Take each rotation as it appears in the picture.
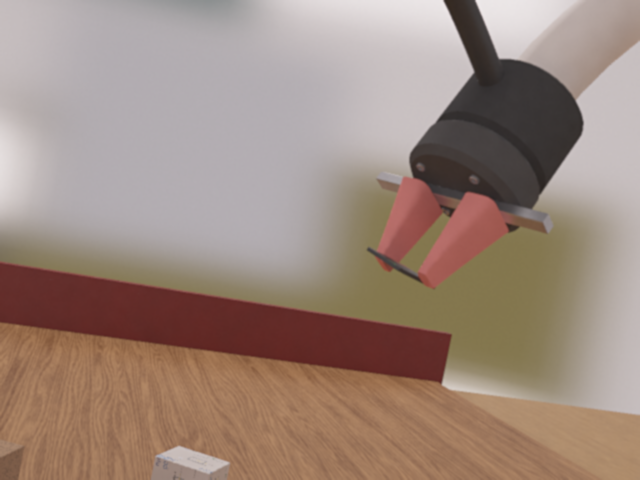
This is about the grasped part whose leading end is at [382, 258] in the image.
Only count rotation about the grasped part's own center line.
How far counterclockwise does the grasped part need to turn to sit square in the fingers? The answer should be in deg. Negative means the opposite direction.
10
